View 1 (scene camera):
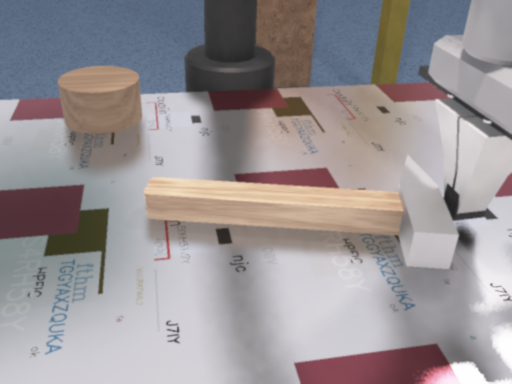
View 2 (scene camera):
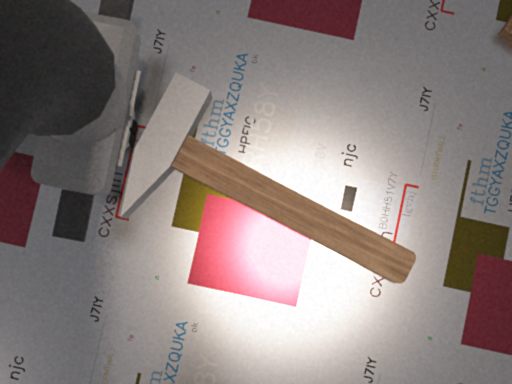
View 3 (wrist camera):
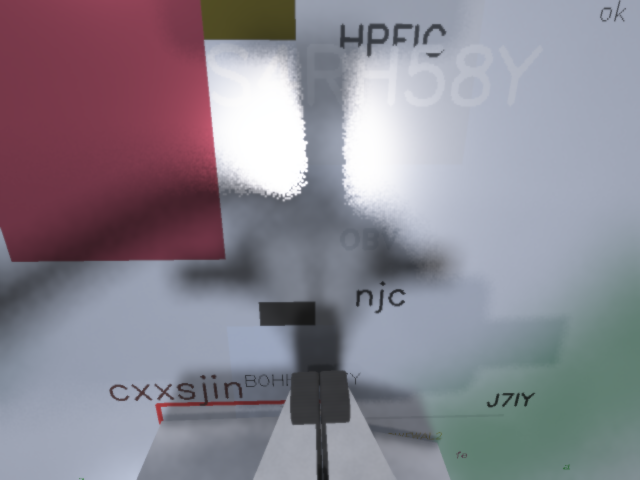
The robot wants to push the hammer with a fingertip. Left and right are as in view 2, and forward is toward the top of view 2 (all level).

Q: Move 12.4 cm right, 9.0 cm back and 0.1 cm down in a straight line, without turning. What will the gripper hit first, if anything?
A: The hammer
